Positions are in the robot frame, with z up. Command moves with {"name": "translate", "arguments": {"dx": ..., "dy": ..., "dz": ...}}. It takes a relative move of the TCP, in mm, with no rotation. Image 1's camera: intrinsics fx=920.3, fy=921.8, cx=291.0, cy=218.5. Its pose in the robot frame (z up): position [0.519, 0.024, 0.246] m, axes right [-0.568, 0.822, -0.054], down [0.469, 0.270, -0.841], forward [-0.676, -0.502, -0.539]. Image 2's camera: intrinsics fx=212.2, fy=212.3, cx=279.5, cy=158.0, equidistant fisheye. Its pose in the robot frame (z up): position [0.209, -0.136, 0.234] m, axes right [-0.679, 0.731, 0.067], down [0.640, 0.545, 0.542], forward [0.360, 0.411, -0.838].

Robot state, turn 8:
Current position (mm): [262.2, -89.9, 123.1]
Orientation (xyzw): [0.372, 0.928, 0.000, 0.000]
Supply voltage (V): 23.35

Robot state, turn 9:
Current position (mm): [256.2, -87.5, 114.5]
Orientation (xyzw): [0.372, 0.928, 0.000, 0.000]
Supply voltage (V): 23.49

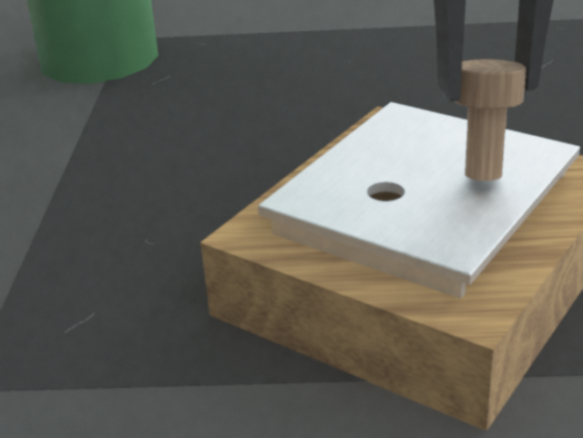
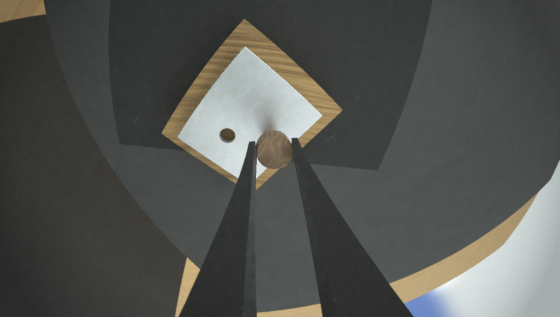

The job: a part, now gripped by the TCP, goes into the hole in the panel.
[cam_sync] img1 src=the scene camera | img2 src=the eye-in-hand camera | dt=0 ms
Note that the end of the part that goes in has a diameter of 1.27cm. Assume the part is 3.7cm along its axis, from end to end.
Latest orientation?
[0.372, 0.928, 0.000, 0.000]
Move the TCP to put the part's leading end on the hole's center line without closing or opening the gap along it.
{"name": "translate", "arguments": {"dx": 22.3, "dy": -25.3, "dz": 0.0}}
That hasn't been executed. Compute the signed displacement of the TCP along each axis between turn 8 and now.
[-6.0, 2.4, -8.6]
